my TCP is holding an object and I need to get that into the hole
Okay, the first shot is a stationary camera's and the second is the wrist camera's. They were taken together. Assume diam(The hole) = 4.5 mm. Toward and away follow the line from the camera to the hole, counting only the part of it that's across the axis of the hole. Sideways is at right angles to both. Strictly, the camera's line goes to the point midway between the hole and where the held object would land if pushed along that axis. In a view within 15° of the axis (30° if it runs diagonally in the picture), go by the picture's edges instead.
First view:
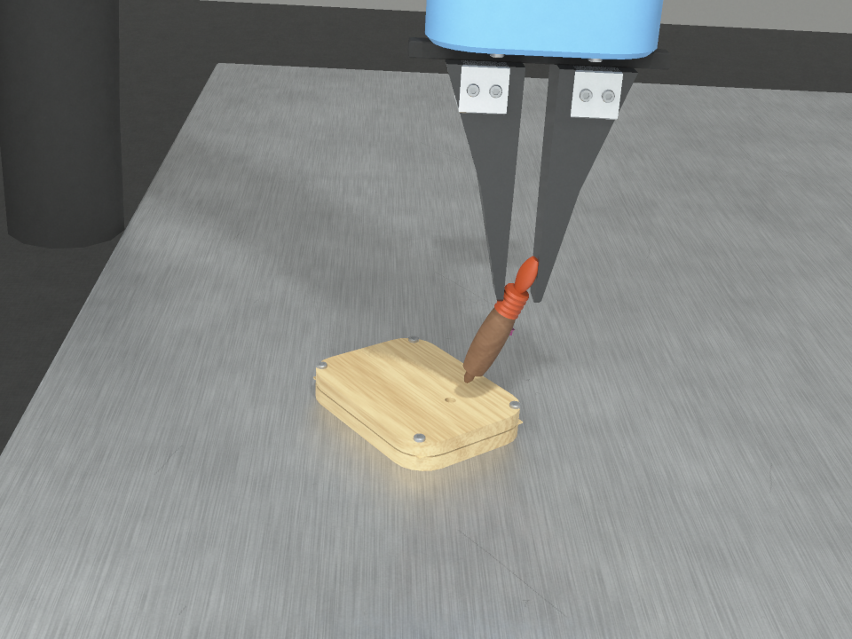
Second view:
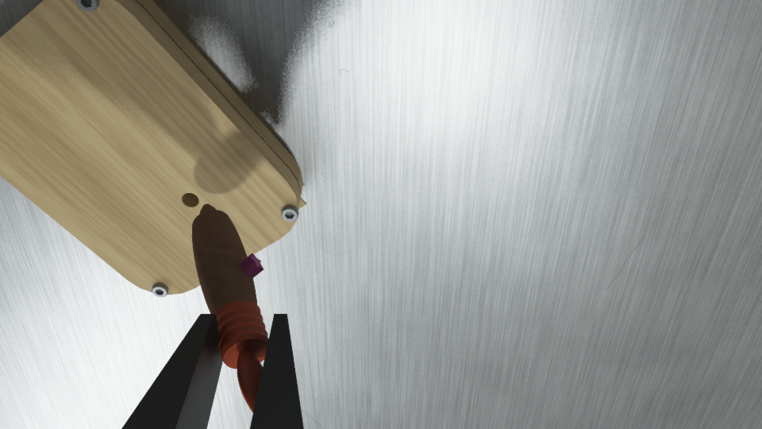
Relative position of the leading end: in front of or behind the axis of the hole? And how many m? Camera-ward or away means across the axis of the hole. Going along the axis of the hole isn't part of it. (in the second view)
In front, 0.005 m
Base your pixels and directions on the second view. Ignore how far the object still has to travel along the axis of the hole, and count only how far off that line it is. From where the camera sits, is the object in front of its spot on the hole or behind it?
in front
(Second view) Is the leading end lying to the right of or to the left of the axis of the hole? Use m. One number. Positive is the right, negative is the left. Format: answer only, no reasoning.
0.004
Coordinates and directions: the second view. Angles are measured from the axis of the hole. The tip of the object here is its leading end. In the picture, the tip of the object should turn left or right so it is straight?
right
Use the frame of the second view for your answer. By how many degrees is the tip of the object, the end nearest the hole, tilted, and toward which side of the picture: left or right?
21.7° to the left
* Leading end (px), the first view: (466, 381)
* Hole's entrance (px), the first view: (450, 399)
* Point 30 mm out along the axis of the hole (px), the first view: (455, 333)
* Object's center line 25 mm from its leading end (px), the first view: (492, 334)
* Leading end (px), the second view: (206, 206)
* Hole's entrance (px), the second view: (190, 200)
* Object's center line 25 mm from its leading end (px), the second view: (225, 276)
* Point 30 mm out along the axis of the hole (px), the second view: (160, 275)
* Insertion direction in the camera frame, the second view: [0.00, -0.59, 0.81]
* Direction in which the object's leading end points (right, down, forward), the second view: [-0.35, -0.65, 0.68]
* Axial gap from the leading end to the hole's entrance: 0.007 m
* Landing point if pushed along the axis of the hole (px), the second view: (212, 191)
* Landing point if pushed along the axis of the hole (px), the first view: (465, 396)
